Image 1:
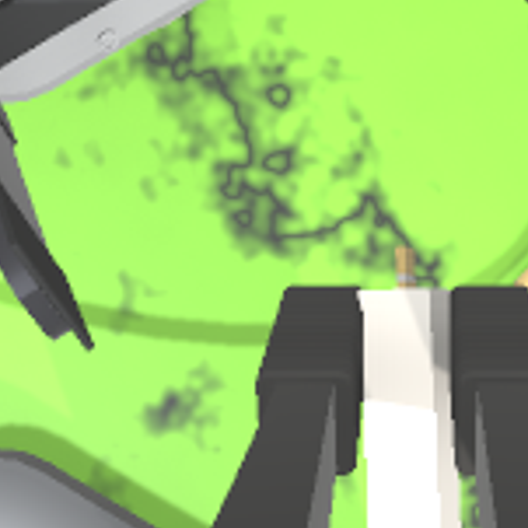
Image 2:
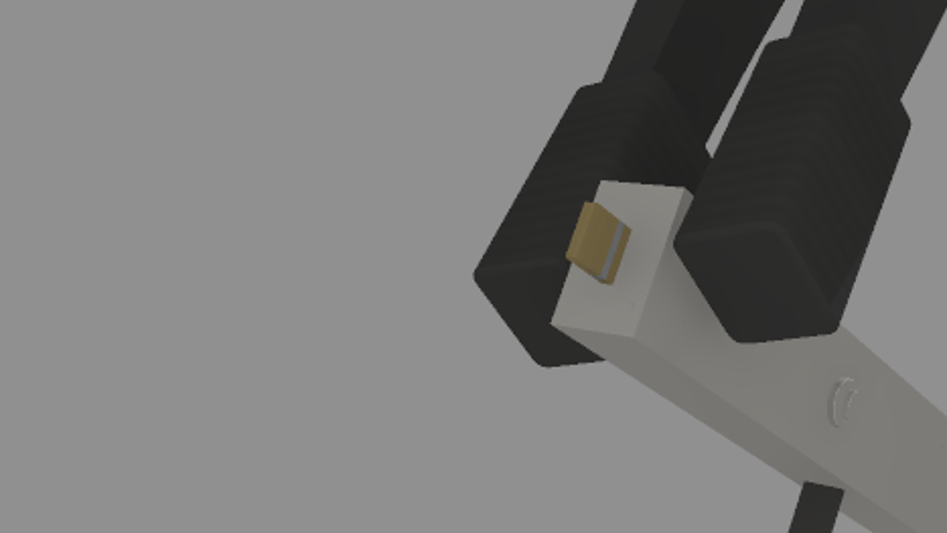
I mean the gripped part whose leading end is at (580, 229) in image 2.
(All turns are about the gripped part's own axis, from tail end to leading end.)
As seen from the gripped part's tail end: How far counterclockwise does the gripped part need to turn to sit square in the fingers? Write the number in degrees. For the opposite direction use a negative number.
-13
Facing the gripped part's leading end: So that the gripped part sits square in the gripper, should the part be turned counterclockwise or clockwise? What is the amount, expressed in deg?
counterclockwise, 13 degrees
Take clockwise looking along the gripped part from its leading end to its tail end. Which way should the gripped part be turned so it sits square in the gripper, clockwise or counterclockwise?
counterclockwise
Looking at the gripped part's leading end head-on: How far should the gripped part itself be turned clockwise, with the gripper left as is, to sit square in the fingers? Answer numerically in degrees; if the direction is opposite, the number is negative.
-13
